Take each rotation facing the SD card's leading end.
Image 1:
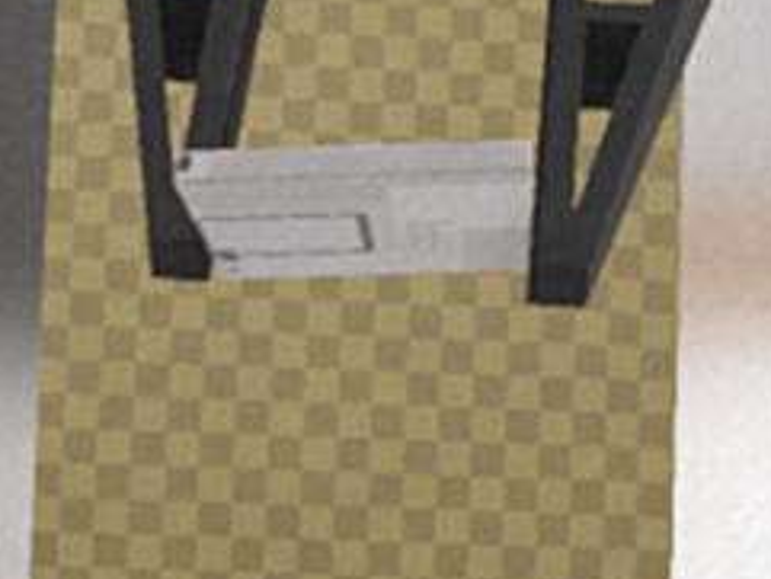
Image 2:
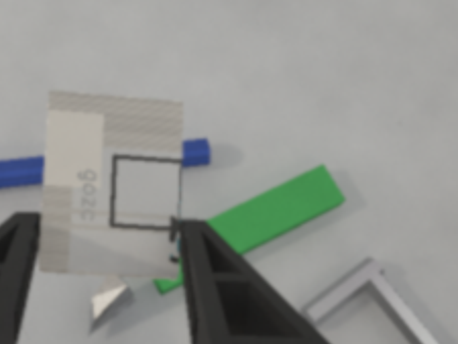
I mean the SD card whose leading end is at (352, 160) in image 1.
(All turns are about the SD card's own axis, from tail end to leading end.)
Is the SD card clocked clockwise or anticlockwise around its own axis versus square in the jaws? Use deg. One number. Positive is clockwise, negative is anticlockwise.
-6
